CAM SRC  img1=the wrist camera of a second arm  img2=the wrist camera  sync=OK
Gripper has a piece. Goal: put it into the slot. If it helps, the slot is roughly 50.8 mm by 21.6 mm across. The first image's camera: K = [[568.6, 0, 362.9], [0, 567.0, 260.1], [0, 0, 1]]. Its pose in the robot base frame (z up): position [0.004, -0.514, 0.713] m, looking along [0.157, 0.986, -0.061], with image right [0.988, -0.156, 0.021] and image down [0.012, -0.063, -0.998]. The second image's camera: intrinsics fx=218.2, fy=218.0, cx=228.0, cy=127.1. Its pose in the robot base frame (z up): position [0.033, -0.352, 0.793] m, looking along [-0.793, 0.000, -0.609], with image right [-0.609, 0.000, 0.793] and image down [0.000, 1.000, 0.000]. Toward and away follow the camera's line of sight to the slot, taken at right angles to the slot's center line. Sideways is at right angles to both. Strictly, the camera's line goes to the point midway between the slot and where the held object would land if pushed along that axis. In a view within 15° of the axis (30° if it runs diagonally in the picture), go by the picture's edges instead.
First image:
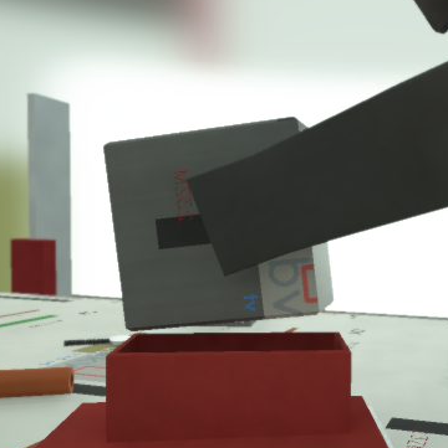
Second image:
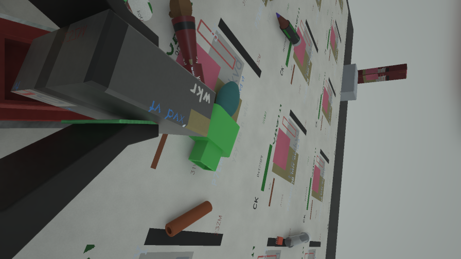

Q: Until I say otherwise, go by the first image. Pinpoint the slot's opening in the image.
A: (236, 341)

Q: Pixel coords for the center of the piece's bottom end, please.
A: (235, 317)

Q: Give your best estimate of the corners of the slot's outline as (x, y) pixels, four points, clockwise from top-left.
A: (115, 352), (138, 334), (334, 332), (343, 349)

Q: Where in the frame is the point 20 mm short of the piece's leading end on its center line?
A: (226, 240)

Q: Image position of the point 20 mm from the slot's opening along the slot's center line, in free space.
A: (237, 261)

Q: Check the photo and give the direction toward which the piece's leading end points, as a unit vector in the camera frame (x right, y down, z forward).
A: [0.11, 0.99, 0.04]

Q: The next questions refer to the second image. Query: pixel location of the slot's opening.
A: (86, 81)

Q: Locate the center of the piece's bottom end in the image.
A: (92, 94)

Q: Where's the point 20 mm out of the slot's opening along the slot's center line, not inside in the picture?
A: (106, 74)

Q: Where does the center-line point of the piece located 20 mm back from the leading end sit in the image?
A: (121, 92)

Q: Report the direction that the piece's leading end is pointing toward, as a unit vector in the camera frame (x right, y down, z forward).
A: [-0.86, -0.04, 0.51]

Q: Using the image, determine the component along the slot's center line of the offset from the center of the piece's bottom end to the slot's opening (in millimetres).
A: 4.9

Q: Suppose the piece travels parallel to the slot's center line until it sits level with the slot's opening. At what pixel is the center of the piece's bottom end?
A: (88, 95)

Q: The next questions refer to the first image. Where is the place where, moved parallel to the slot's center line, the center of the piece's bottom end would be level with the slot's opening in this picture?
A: (234, 336)

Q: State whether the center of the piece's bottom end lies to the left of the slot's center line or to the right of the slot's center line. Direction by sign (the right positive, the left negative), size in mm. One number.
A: -0.4

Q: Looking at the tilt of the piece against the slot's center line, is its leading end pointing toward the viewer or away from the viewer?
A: toward

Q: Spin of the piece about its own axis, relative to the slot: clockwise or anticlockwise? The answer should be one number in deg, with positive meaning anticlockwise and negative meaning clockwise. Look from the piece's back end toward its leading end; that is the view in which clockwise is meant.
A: -17

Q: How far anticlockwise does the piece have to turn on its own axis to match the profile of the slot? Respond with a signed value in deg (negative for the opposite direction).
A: 17

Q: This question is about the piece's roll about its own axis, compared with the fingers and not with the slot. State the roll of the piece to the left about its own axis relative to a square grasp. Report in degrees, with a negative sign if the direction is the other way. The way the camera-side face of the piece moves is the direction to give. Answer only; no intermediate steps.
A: 16

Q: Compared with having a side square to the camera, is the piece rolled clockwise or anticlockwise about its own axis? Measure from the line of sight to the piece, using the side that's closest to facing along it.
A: clockwise

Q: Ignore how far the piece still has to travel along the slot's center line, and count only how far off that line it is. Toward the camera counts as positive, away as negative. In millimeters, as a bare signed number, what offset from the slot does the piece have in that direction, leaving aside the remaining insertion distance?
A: -6.3

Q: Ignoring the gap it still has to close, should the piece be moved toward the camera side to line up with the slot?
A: Yes

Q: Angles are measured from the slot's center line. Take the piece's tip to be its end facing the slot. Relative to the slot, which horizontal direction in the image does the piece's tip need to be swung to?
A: Left

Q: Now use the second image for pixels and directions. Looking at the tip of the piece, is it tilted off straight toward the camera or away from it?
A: Toward

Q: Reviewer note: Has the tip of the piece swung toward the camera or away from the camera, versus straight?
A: The tip has swung 6° toward the camera.
